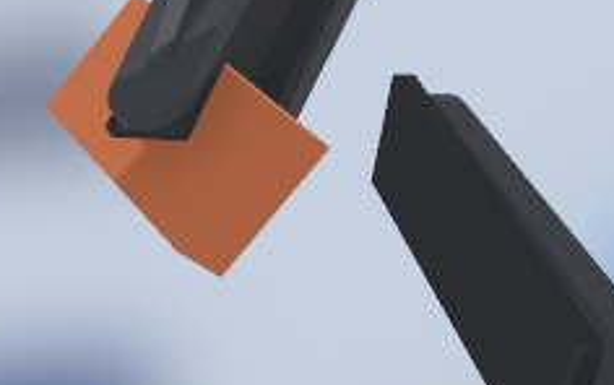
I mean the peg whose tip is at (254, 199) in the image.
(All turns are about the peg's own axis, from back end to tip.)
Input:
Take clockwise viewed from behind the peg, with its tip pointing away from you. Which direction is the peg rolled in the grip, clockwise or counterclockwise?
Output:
clockwise

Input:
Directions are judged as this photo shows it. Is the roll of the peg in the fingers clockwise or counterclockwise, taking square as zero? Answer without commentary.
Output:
counterclockwise

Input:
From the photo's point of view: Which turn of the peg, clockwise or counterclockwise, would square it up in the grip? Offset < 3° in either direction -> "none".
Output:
clockwise

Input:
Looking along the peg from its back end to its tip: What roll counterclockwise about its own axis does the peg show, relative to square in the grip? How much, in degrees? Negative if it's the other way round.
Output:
-16

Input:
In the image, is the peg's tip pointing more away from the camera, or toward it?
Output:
toward
